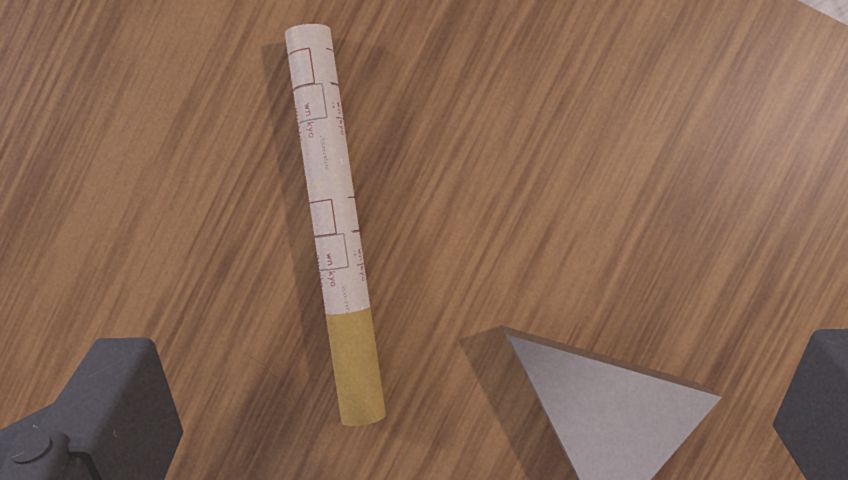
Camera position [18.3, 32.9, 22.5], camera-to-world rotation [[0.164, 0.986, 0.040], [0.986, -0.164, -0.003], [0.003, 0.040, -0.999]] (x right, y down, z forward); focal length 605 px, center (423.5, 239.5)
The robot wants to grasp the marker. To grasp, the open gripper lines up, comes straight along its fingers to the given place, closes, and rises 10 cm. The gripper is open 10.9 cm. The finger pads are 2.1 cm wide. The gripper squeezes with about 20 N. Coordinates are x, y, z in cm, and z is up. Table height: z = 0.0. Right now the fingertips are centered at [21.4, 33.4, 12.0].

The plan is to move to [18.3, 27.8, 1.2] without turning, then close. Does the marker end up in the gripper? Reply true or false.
true

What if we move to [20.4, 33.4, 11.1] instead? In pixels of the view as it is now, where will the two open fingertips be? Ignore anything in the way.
[179, 320] and [754, 313]

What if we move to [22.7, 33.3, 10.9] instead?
[197, 439] and [757, 432]
